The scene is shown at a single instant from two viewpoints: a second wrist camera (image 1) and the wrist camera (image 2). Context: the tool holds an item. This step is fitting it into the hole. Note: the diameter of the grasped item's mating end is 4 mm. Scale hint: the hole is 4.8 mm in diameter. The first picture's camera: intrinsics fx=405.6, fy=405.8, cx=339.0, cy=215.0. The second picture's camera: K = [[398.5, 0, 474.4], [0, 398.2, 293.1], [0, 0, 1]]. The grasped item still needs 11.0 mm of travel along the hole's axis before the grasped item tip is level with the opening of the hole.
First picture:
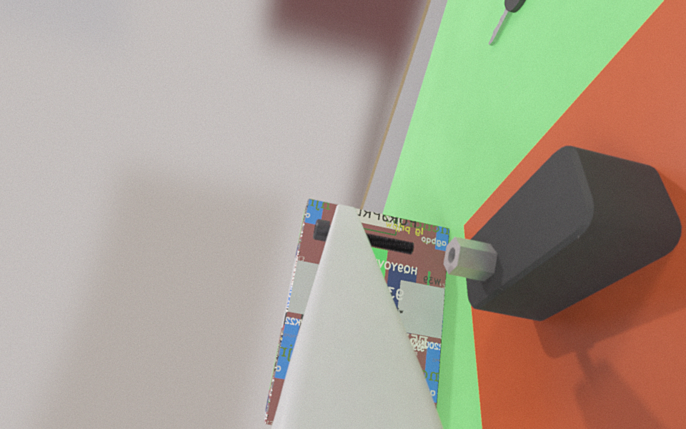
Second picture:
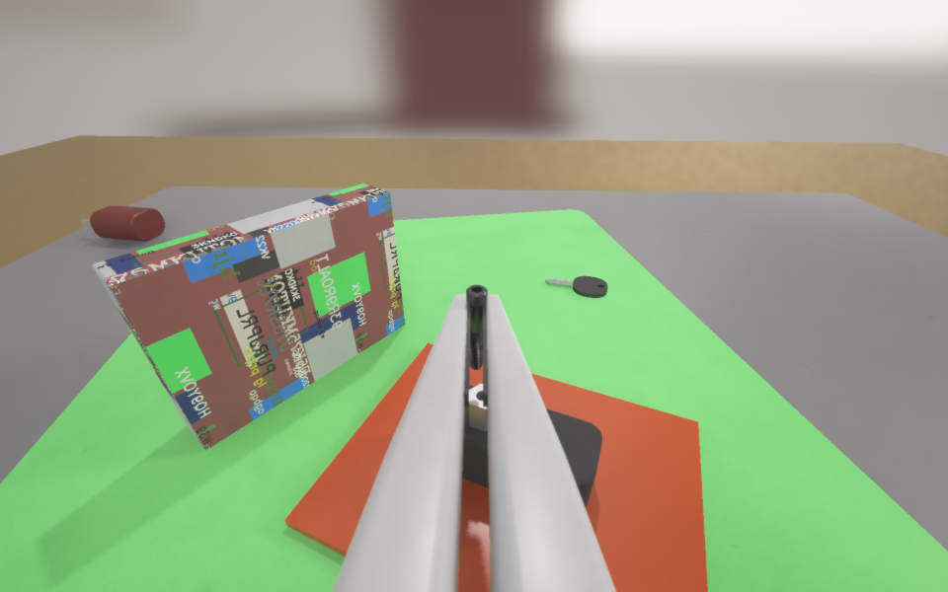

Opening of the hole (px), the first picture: [451, 255]
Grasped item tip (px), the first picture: [412, 248]
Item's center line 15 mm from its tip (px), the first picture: [363, 238]
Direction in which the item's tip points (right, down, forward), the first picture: [0.97, 0.20, 0.12]
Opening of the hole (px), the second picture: [483, 395]
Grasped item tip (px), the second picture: [476, 366]
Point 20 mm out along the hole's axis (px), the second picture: [484, 350]
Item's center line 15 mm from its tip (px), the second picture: [476, 329]
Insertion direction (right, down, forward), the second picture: [0.00, 0.84, 0.55]
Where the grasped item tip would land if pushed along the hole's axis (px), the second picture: [476, 389]
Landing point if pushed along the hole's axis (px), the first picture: [446, 255]
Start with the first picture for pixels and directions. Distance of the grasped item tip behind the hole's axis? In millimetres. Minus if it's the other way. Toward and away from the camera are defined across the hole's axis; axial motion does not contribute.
3.6
